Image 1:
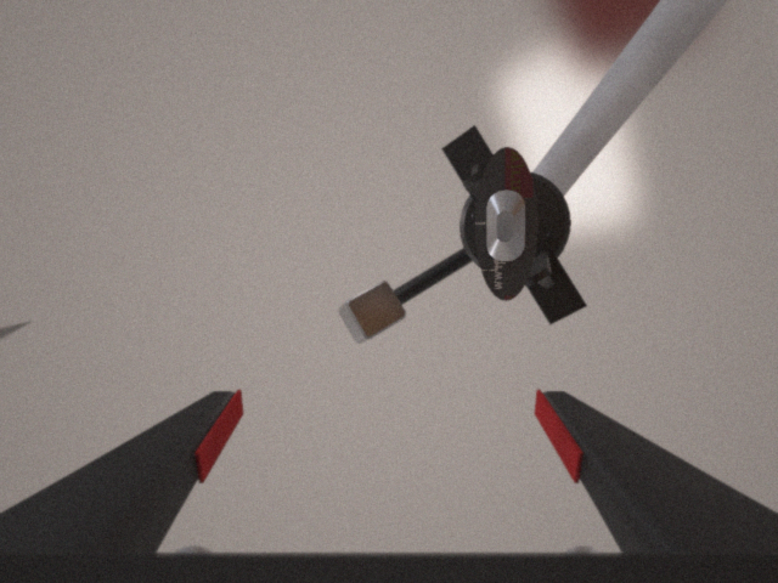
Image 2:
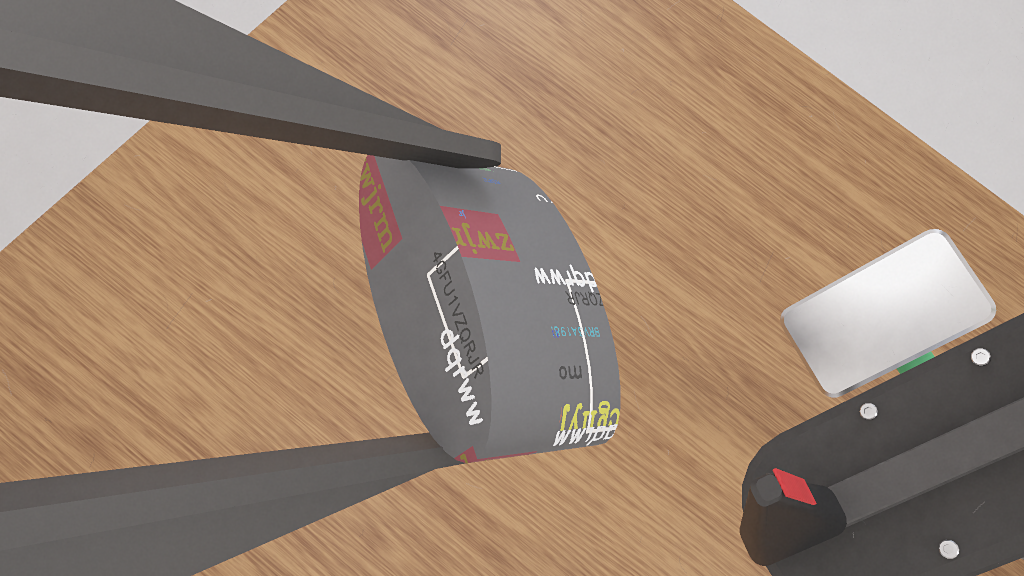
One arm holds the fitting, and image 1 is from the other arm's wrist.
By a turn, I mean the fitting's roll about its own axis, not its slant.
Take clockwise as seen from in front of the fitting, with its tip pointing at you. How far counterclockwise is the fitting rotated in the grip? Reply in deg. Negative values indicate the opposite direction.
-30.9
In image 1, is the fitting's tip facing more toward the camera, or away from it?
Toward
